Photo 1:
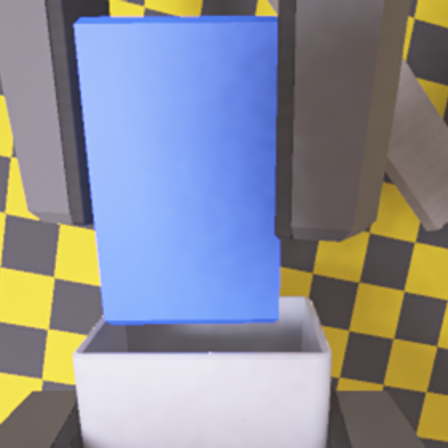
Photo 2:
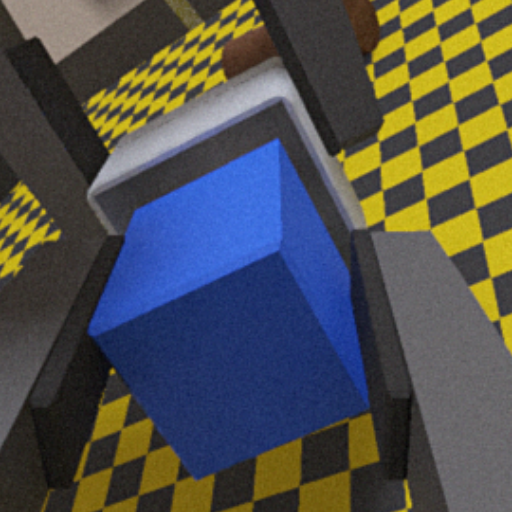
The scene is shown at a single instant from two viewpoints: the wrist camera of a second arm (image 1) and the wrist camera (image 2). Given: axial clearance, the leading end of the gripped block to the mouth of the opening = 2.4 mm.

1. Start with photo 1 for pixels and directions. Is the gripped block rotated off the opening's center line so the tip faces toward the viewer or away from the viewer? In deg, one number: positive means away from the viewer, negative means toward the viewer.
0.0
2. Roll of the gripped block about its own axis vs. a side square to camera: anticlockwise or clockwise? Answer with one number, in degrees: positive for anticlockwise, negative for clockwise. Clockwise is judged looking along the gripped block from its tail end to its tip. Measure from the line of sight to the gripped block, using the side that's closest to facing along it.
-4.5
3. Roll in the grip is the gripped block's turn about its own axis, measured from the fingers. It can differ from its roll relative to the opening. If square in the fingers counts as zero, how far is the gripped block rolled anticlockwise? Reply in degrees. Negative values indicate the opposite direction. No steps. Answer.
25.7
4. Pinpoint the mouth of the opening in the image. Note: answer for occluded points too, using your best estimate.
(208, 321)
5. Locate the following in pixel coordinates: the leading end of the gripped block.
(198, 304)
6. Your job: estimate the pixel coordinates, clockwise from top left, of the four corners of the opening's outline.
(123, 297), (303, 297), (322, 352), (81, 352)
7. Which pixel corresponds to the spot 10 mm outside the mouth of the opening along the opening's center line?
(206, 247)
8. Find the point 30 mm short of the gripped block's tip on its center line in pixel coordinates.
(187, 53)
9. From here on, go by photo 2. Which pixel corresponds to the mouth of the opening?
(237, 238)
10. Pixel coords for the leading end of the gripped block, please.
(244, 240)
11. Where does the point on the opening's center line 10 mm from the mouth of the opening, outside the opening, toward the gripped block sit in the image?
(233, 270)
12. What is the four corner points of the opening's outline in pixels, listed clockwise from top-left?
(92, 196), (282, 99), (373, 277), (199, 355)
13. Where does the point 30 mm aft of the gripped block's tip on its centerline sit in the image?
(235, 361)
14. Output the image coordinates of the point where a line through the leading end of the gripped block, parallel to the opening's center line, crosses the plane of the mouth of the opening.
(245, 232)
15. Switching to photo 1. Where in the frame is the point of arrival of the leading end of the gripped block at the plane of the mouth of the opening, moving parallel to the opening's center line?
(198, 321)
